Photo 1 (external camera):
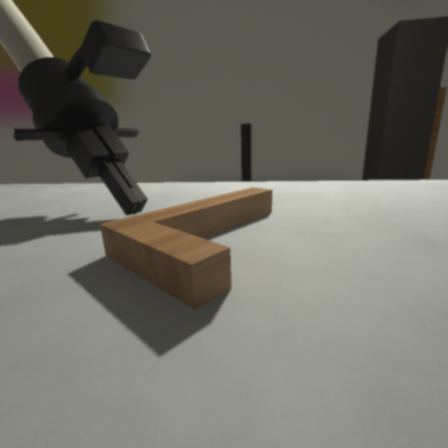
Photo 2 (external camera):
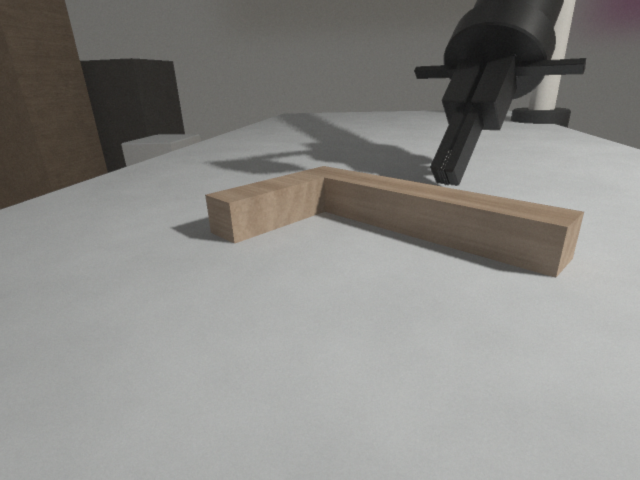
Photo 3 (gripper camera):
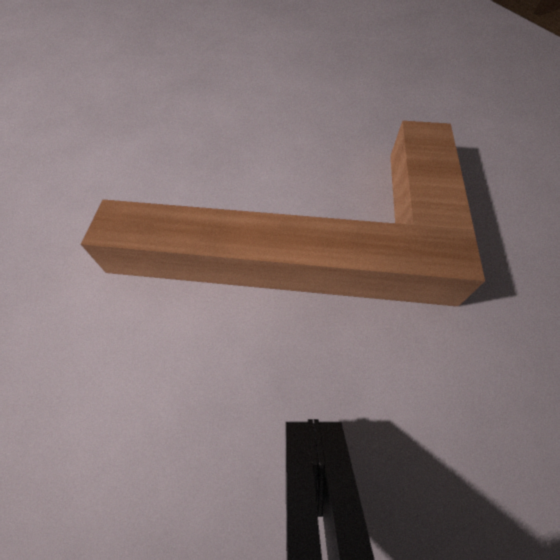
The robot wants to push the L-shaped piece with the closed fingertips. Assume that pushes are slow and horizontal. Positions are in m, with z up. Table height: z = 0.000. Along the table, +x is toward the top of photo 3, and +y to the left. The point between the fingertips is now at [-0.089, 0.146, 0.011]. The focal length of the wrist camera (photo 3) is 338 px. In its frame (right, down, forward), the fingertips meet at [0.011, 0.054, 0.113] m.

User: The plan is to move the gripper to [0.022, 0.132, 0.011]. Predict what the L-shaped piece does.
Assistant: It slides along with almost no turn.
